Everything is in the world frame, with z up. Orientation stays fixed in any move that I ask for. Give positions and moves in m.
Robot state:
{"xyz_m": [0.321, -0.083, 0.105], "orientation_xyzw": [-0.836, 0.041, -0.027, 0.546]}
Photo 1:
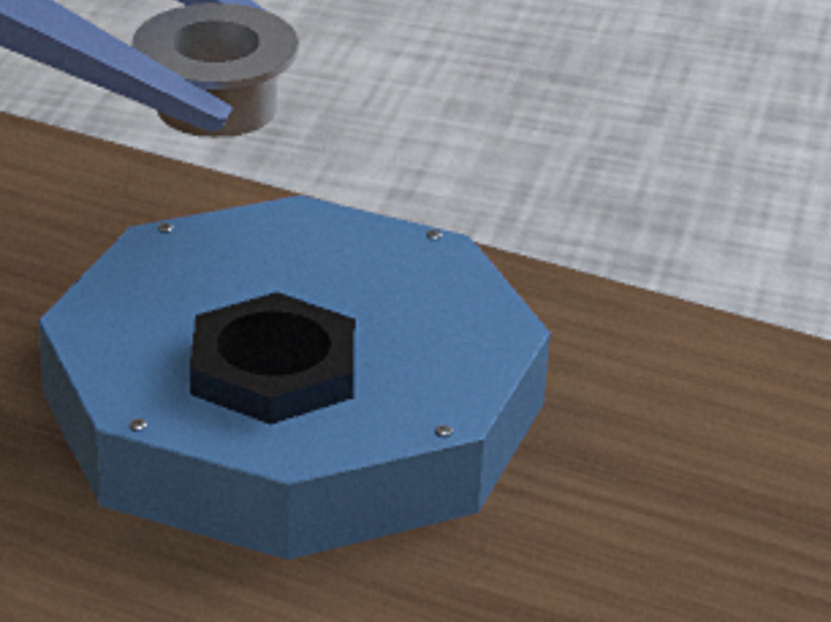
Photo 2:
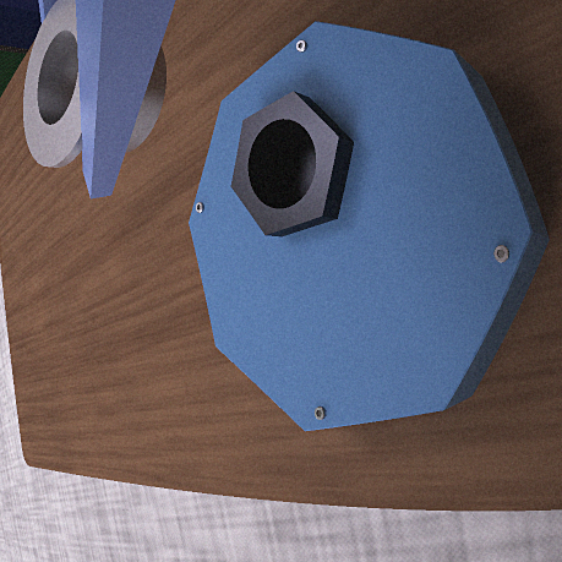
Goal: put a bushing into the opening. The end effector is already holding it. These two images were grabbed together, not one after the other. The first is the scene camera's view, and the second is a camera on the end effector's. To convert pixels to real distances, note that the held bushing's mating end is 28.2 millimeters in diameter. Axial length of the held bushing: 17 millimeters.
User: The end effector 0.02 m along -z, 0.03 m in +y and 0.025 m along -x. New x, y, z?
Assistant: [0.296, -0.053, 0.085]

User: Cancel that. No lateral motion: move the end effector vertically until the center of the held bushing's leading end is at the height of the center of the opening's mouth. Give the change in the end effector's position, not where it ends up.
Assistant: [0.000, 0.000, -0.064]
